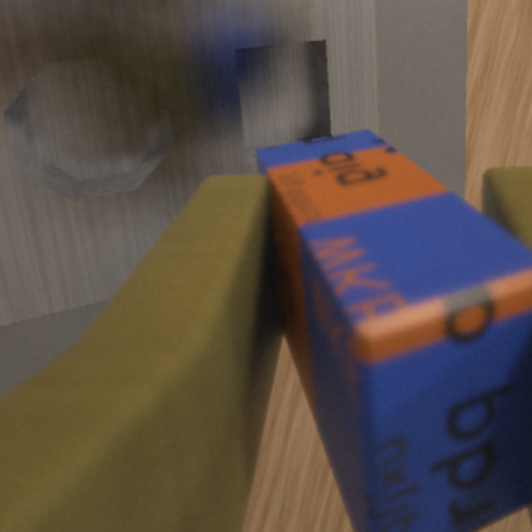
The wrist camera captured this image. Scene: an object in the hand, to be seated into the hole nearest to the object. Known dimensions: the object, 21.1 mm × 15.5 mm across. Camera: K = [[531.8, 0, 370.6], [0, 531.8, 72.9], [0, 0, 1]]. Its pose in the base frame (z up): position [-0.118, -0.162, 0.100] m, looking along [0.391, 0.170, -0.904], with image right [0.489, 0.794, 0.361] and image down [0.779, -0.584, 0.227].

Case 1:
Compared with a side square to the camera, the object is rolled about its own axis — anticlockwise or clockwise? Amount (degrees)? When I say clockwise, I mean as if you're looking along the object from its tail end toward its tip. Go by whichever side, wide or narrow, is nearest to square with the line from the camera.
Clockwise, 26.6°
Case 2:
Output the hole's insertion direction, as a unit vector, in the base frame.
[0.00, 0.00, -1.00]
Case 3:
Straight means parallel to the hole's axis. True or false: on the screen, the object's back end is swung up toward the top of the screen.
True
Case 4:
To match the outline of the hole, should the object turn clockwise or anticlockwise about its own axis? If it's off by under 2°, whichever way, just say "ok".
ok
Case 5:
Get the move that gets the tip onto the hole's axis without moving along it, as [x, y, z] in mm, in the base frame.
[-2.8, 5.5, 0.0]
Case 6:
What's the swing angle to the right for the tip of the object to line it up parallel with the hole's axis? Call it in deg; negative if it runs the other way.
+0.6
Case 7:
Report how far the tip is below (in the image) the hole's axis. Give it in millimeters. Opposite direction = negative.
+5.3
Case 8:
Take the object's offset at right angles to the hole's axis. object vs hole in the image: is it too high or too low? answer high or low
low
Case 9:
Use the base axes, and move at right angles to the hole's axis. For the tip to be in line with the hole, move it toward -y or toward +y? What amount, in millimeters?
+y, 5.5 mm
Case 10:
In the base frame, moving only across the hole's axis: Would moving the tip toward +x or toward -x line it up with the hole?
-x
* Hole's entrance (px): (286, 102)
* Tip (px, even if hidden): (318, 210)
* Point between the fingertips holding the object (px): (378, 258)
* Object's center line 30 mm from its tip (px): (416, 354)
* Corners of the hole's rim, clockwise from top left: (234, 49), (326, 39), (332, 149), (246, 164)
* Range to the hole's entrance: 10.5 cm
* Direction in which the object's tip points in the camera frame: [-0.37, -0.18, 0.91]
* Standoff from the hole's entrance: 34.3 mm
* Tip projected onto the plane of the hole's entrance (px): (270, 129)
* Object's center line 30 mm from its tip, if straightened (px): (413, 370)
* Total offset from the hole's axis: 6.2 mm
